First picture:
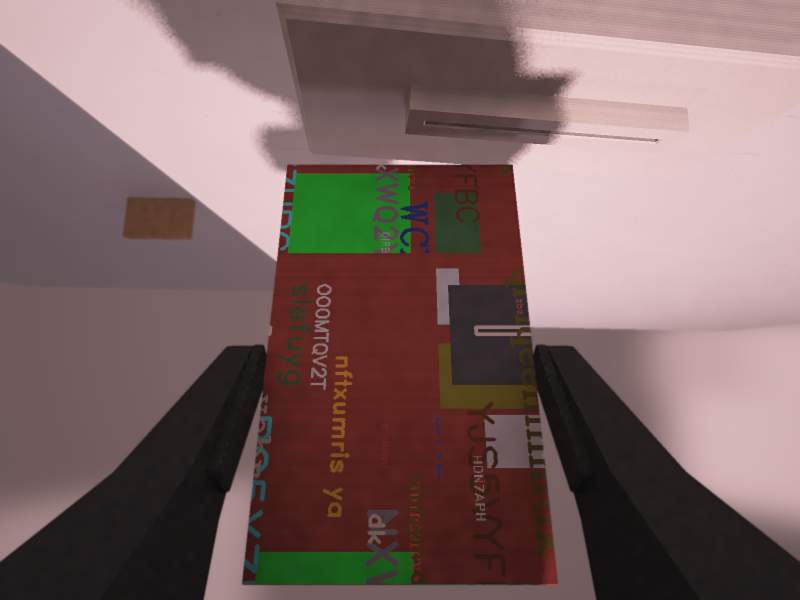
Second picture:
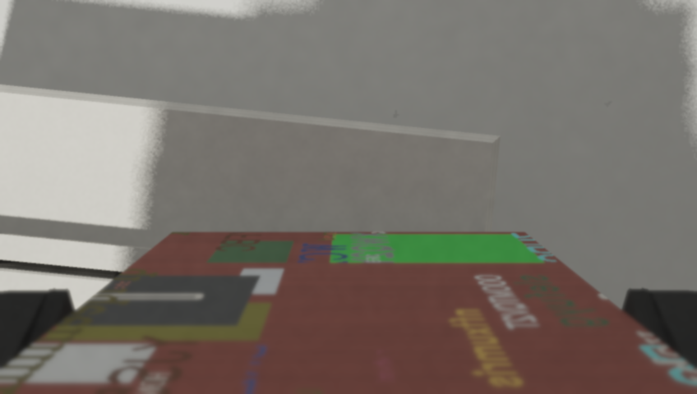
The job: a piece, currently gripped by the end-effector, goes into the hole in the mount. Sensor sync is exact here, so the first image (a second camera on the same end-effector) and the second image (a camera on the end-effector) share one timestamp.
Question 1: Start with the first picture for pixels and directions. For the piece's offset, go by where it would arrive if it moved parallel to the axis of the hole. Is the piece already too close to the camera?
No

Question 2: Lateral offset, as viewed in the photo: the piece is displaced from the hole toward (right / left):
Left

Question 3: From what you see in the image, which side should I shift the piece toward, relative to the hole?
The right

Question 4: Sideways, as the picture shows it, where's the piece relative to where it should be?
Too far left

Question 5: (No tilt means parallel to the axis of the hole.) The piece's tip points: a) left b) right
a

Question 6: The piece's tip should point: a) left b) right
b

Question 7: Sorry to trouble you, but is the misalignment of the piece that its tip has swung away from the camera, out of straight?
Yes

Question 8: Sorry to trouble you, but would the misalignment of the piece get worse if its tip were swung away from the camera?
Yes

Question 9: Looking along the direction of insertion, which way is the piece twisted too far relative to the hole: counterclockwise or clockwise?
counterclockwise

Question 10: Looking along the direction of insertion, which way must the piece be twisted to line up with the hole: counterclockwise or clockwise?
clockwise
